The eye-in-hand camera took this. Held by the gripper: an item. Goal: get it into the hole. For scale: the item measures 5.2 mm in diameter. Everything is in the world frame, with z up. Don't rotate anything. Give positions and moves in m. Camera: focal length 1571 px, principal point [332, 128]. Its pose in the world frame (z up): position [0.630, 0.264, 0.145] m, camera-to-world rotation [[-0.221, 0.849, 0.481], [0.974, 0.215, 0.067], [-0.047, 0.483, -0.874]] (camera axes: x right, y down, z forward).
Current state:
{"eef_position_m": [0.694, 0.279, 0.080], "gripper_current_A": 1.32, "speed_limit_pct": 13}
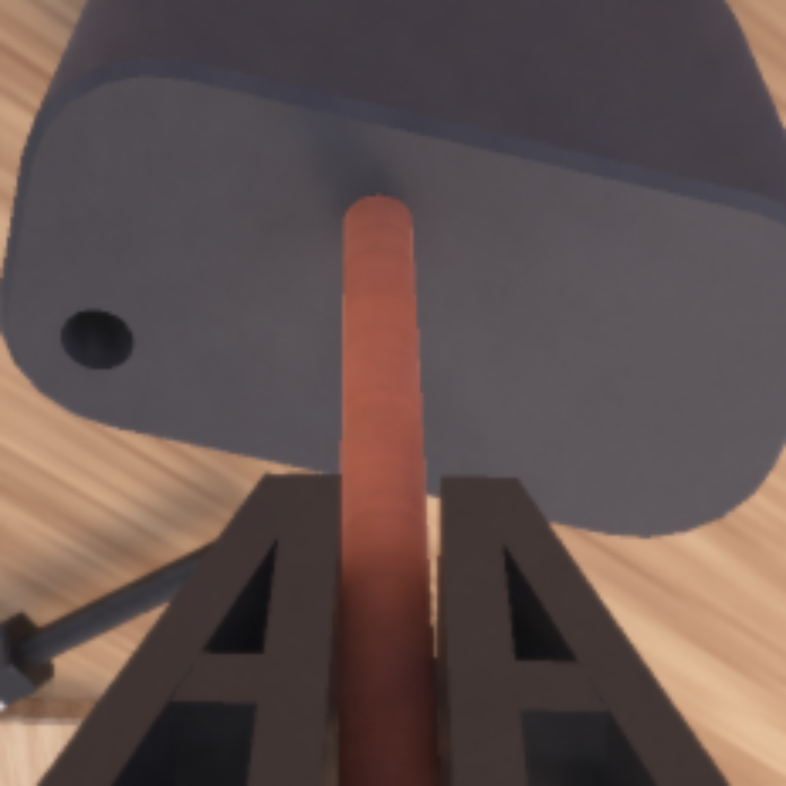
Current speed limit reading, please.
13%
